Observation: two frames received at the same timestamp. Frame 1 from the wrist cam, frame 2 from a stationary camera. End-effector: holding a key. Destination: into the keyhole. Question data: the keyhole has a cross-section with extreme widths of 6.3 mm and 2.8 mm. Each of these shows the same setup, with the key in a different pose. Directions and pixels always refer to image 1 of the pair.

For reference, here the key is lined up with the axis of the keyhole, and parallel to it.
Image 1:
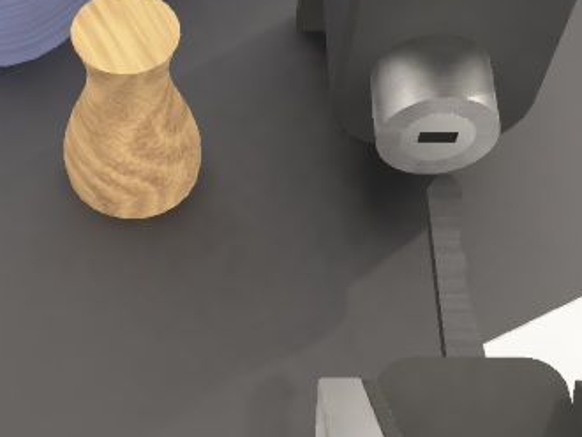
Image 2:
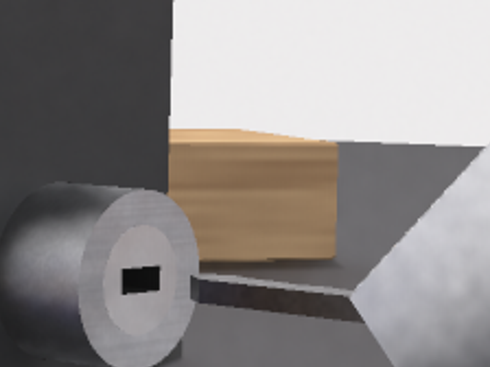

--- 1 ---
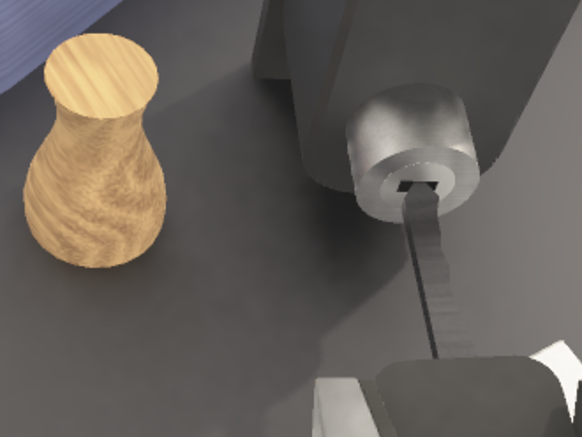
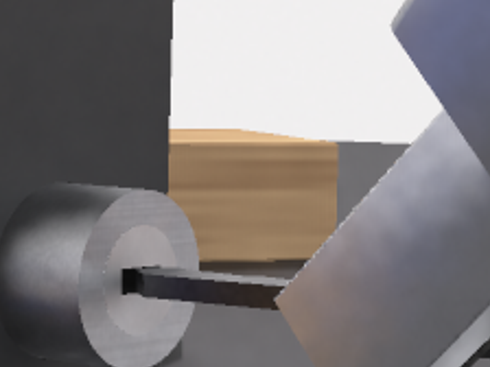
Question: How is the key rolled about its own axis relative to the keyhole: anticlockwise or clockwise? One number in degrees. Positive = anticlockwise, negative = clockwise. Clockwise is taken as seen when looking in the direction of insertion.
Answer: 3
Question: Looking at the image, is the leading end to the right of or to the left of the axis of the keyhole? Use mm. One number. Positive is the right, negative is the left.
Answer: 0.0
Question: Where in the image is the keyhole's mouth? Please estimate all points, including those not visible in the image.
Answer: [417, 186]
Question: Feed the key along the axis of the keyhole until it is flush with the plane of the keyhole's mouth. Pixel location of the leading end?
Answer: [417, 186]

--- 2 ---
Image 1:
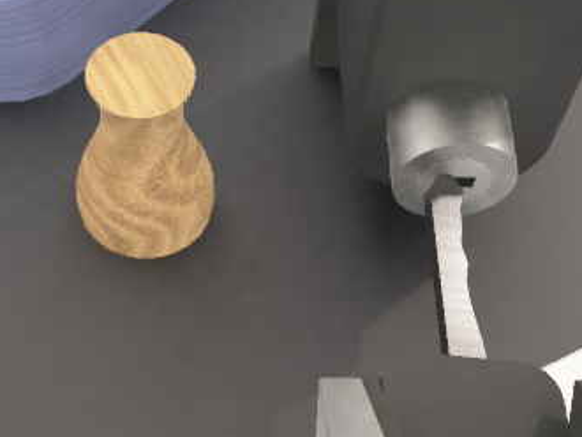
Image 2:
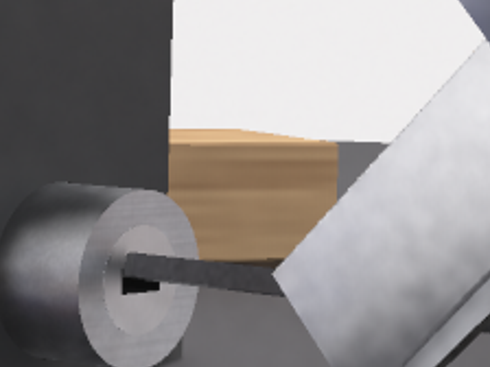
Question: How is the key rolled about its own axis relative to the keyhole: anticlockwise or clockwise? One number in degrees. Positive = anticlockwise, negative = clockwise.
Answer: -11
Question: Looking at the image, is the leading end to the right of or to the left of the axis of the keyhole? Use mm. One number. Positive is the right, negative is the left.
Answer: -1.7
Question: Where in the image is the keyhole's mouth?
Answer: [454, 182]
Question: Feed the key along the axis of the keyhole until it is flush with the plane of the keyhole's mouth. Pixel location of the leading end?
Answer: [442, 175]

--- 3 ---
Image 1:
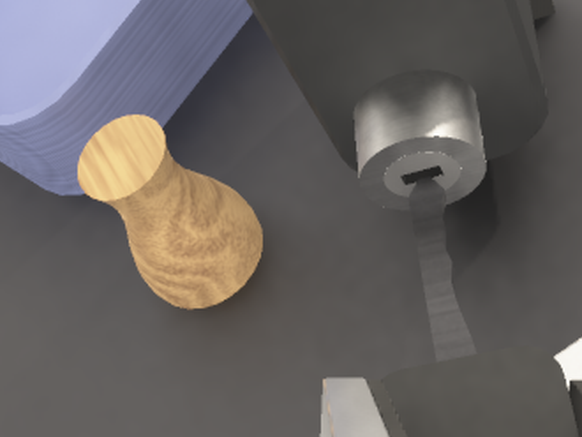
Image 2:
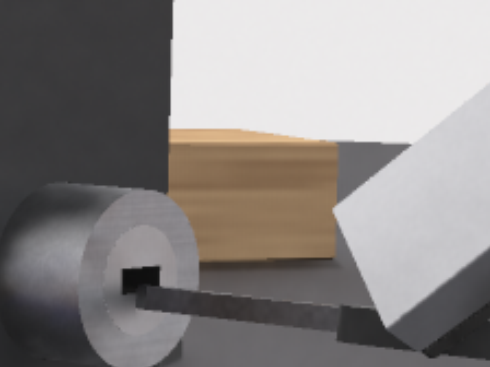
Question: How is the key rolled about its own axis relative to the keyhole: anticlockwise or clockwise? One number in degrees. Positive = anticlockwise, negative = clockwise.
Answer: -7
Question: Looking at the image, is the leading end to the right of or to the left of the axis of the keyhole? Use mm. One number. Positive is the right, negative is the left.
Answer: 0.4
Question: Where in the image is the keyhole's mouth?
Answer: [422, 175]
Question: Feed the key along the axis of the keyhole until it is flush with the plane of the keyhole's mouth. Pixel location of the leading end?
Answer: [425, 181]

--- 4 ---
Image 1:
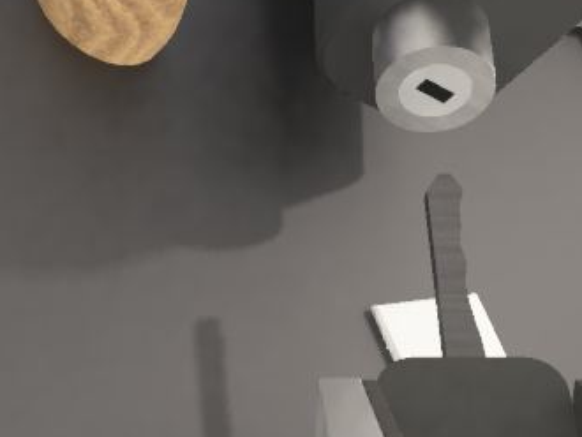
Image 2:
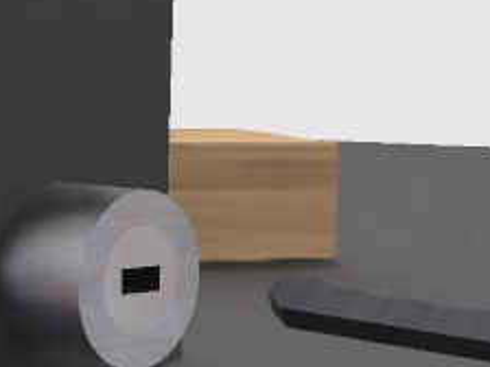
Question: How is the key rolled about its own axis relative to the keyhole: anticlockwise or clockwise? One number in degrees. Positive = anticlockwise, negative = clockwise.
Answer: 30
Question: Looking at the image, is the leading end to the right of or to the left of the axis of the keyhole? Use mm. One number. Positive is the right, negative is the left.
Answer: -0.1
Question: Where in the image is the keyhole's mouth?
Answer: [435, 91]
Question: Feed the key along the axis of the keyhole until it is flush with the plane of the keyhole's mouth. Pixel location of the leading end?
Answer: [434, 91]

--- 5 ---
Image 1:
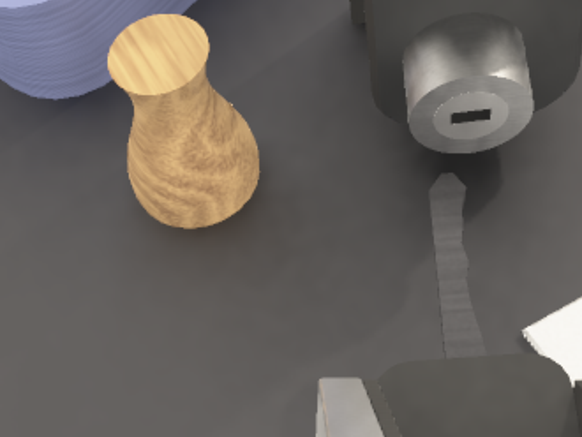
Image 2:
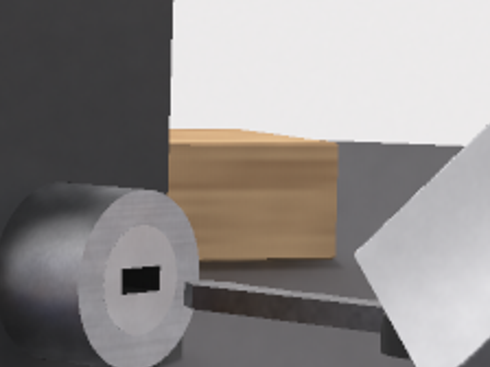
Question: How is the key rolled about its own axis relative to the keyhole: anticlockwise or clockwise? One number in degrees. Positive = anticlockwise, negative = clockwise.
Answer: -1
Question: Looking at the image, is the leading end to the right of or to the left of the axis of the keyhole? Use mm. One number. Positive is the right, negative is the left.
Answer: -4.9
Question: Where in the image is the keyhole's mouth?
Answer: [470, 116]
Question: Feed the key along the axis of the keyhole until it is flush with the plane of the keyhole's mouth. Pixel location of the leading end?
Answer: [439, 120]
